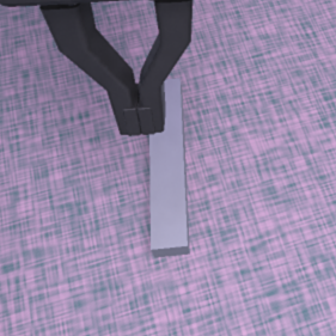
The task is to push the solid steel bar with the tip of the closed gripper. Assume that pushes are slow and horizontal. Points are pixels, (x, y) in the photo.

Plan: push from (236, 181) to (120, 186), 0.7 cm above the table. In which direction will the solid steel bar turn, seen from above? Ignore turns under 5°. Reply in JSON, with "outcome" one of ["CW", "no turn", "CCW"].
{"outcome": "CW"}

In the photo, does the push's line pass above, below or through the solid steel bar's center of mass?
Below it

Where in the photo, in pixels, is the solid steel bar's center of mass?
(168, 161)

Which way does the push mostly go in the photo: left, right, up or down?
left
